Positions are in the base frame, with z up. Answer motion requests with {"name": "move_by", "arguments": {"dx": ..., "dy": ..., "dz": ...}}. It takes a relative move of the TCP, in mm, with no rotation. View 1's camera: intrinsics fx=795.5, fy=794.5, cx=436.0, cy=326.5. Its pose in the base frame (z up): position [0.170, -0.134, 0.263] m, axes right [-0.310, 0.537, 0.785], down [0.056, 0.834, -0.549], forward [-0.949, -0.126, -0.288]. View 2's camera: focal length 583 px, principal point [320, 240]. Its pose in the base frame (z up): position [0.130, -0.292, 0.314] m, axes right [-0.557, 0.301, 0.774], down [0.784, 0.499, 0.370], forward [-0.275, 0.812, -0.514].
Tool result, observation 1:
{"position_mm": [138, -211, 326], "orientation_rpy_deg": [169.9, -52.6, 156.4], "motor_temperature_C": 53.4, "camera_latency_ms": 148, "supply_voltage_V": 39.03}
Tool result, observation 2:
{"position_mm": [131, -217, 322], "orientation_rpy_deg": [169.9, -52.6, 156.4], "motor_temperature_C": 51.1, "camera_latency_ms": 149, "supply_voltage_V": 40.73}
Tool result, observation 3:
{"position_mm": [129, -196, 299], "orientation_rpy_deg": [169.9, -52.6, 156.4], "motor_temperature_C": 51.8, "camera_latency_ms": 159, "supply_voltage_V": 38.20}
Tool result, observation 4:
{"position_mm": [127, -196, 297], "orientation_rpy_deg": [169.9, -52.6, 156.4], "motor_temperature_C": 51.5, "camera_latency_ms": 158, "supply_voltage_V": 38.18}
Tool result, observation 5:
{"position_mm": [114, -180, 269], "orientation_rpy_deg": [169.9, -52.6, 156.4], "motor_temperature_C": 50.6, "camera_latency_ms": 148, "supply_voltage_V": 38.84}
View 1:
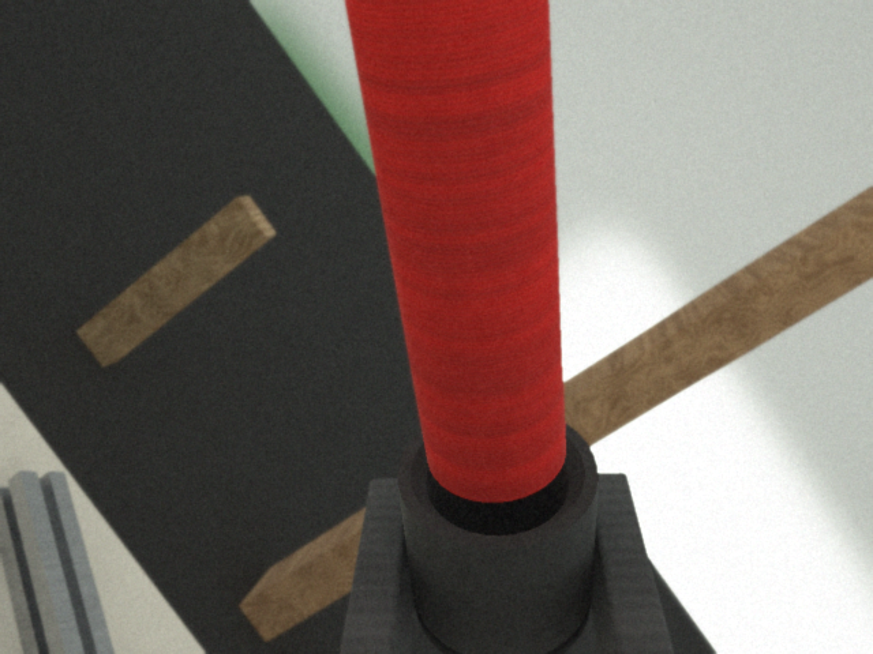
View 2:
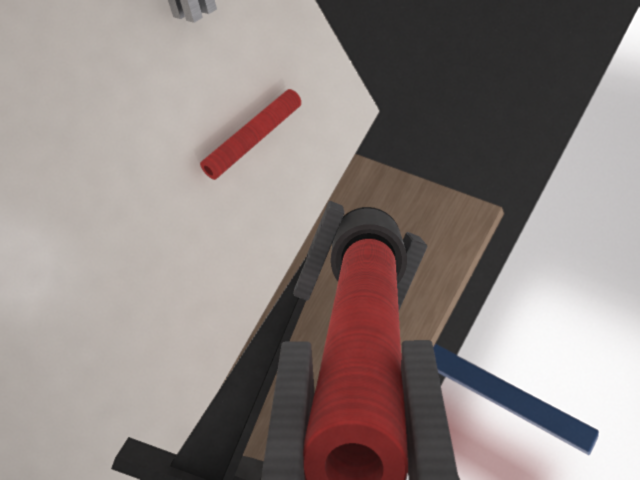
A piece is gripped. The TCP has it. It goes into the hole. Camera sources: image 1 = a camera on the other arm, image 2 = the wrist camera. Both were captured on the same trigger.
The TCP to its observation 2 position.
{"name": "move_by", "arguments": {"dx": 17, "dy": -37, "dz": 53}}
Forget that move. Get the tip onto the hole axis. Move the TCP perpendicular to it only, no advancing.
{"name": "move_by", "arguments": {"dx": 0, "dy": 0, "dz": 0}}
